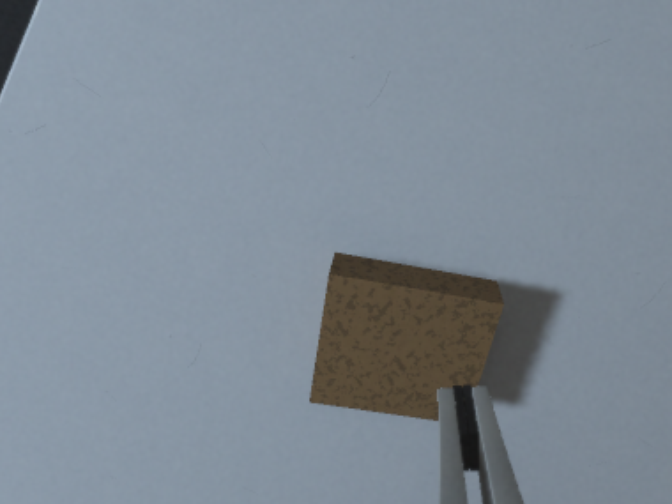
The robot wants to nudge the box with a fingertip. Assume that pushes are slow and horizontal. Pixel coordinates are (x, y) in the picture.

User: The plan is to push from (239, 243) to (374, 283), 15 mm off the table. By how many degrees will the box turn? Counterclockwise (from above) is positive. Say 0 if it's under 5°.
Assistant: -18

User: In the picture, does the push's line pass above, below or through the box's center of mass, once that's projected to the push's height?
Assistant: Above it

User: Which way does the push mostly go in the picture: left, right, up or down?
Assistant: right
